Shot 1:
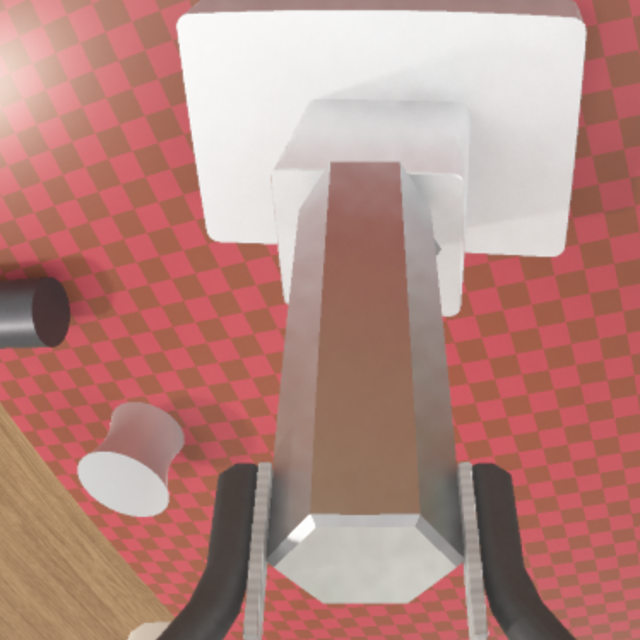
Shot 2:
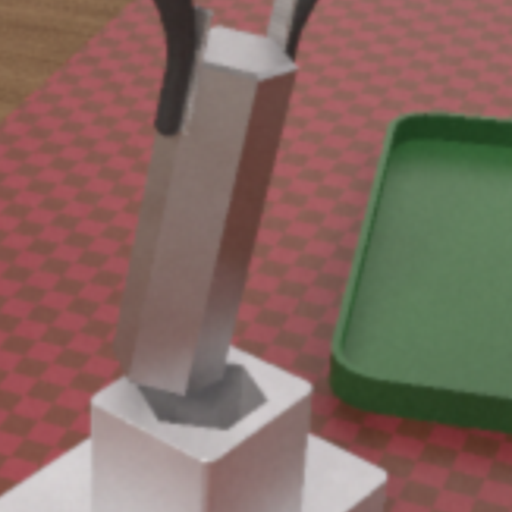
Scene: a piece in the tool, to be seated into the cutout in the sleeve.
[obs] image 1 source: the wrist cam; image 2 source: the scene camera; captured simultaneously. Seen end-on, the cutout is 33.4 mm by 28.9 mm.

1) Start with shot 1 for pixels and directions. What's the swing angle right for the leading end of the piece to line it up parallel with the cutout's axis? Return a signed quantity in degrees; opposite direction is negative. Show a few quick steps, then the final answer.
Leading end at (365, 206)
50 mm back along its center line: (364, 376)
If it were straight, that would be at (323, 355)
The difference has a component of 45.4 px right
At about 5.9 px/mm, that's 45.4 / 5.9 = 7.7 mm
Its rear end leans asin(7.7 / 50) = 9° that way, so its leading end points left
Final answer: 9
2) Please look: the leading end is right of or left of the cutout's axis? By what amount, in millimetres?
left, 3.0 mm
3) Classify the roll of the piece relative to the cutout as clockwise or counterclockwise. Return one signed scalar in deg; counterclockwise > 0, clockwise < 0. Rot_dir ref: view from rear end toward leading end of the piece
-3
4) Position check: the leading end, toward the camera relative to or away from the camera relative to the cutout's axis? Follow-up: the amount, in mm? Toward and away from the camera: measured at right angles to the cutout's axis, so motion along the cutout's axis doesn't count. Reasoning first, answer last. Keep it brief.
Shot 1: leading end at (365, 206), cutout at (368, 246)
Shot 2: leading end at (165, 367), cutout at (201, 392)
Let g be the gap along the axis, d the offset away from shot 1's camera, and s the offset to the right in shot 1
s ≈ -3.0 mm
In shot 1 it looks -8.1 mm out along the axis: 0.55 g + 0.83 d + 0.01 s = -8.1
In shot 2 it looks 5.9 mm out along the axis: 0.81 g - 0.46 d + 0.36 s = 5.9
Solving: g = 2.2 mm, d = -11.2 mm
Final answer: toward, 11.2 mm
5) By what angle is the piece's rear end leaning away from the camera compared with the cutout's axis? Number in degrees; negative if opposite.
3
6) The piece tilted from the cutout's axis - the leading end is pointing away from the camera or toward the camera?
toward
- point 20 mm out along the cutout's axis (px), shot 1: (355, 297)
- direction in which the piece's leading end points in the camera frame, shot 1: [-0.02, -0.66, 0.75]
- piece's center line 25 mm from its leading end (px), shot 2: (184, 282)
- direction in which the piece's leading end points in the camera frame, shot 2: [-0.11, 0.85, 0.52]
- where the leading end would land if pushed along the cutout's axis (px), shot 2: (165, 374)
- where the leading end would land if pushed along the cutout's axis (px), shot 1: (366, 201)
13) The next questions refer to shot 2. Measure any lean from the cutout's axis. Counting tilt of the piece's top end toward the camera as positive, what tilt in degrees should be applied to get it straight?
3°
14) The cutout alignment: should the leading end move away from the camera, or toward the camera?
toward
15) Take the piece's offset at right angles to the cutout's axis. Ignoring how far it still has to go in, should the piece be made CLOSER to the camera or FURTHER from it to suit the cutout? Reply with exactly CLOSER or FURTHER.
CLOSER
